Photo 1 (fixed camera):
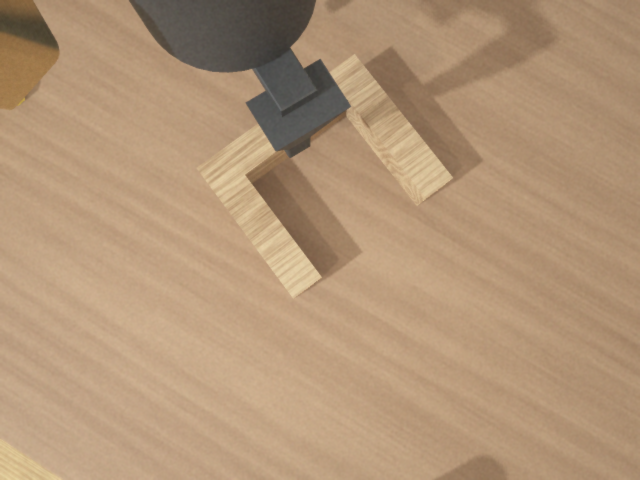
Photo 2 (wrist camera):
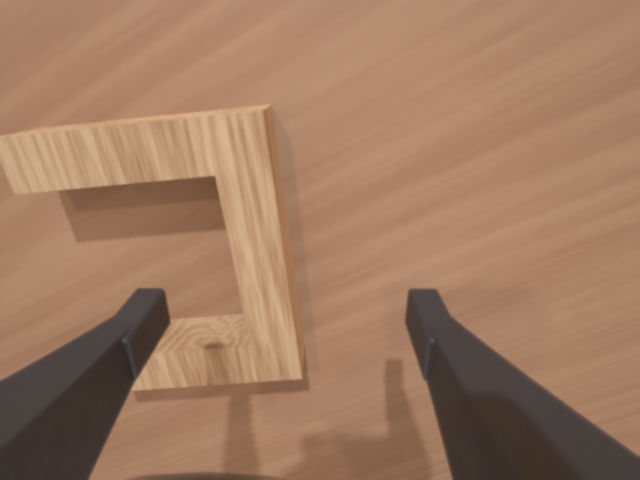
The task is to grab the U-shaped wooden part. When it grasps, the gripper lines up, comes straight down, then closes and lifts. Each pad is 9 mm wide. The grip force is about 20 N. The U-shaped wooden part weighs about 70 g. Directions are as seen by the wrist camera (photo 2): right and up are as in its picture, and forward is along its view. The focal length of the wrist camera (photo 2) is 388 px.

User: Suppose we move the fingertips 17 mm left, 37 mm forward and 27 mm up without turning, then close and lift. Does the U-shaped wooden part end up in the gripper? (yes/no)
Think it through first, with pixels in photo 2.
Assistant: Open fingertips: [163, 218] and [339, 218]
Their height above the table: 16 mm
Way in: clear.
The fingers overlap it by 9 mm from their tips.
Width at the pads: 19 mm
Once gripped, the pads press on it about 5° from head-on.
Weight: about 70 g
Center of mass: [202, 258], 30 mm horizontally from the middle of where it's gripped
The pads can hold that.
Answer: yes

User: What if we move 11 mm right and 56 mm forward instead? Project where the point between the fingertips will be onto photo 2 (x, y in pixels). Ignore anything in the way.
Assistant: [323, 283]

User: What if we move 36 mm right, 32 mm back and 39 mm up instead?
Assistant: [454, 141]

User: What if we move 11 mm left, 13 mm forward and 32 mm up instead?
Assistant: [255, 197]

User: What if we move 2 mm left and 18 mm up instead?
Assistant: [280, 242]

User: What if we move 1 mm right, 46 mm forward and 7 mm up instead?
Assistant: [299, 269]

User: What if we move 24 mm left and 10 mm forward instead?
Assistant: [213, 300]
